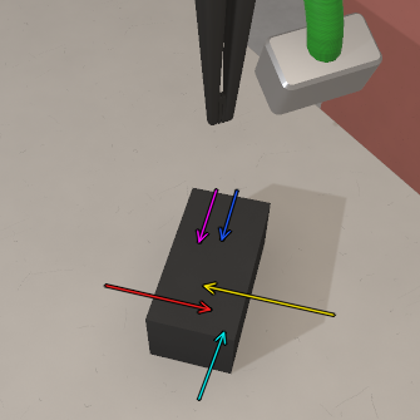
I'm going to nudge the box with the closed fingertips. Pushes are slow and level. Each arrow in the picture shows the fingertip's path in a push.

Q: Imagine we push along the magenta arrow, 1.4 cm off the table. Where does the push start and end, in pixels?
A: From (216, 190) to (199, 241)

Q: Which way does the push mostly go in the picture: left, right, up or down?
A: down

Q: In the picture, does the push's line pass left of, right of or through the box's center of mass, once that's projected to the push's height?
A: Left of it

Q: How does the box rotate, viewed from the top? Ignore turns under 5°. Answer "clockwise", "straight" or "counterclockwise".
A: counterclockwise
